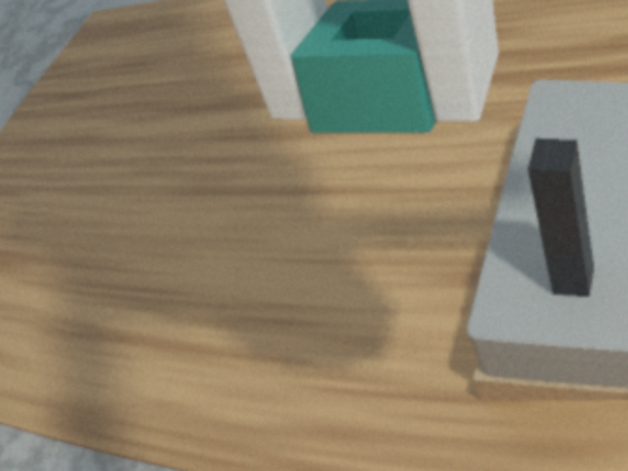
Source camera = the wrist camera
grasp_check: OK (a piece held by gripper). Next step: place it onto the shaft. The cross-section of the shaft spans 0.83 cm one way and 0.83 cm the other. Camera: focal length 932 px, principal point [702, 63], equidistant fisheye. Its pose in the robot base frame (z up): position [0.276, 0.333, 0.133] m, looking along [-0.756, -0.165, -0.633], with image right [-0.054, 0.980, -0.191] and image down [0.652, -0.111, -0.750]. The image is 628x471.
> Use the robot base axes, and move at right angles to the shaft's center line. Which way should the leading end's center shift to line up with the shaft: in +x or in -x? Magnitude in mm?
-x, 30.1 mm

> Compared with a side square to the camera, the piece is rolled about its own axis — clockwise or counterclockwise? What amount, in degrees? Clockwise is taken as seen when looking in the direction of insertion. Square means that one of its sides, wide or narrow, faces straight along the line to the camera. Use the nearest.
Clockwise, 23 degrees

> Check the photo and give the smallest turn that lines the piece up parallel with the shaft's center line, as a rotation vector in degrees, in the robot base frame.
[-2, 13, -3]

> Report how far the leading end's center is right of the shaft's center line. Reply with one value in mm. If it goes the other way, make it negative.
-24.4

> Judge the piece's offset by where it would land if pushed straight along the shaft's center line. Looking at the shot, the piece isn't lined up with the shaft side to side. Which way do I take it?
Right

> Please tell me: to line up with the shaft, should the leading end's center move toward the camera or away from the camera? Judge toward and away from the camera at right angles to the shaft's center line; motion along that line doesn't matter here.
Away

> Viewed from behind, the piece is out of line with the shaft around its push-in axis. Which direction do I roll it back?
Clockwise

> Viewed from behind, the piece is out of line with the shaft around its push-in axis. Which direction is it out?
Counterclockwise

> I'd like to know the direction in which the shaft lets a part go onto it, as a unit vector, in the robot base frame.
[0.00, -0.19, -0.98]

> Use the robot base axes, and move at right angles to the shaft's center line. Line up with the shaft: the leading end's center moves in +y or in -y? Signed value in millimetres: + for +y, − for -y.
14.0

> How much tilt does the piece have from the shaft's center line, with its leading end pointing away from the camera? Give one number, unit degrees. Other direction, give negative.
-13

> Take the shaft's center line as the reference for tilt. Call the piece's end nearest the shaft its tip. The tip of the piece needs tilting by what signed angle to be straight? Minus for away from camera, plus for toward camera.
-13°

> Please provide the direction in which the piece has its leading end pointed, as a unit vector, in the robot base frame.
[0.22, -0.15, -0.96]
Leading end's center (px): [387, 100]
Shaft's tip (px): [552, 154]
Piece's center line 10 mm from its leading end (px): [374, 36]
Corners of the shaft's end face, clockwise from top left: [535, 137], [577, 139], [570, 171], [527, 169]
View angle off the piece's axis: 62 degrees
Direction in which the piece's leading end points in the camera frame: [0.03, 0.89, 0.46]
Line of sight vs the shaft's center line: 44 degrees
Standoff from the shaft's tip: 41.1 mm
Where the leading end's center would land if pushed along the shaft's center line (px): [443, 275]
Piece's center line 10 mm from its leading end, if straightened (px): [371, 45]
